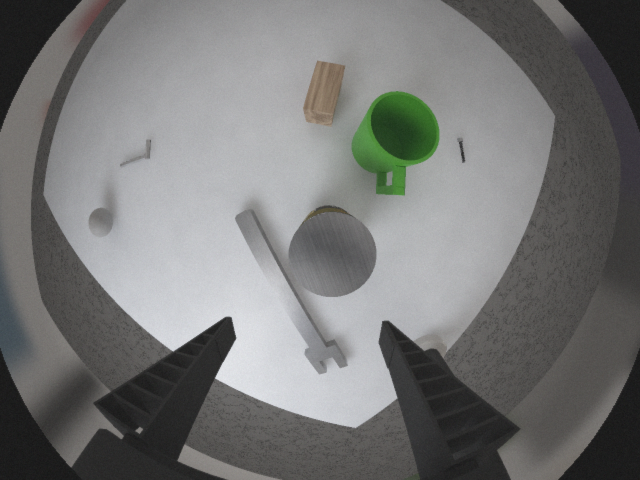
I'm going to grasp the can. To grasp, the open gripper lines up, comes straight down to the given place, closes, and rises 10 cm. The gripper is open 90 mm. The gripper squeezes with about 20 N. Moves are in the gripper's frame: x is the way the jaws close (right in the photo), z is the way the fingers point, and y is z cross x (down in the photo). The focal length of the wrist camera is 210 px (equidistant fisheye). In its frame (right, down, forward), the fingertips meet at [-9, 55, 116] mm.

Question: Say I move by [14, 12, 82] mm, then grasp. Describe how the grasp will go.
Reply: It slips out as the fingers close.

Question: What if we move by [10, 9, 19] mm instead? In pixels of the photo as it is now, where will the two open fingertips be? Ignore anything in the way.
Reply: [258, 324] and [385, 325]

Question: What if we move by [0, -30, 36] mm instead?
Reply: [246, 265] and [372, 266]
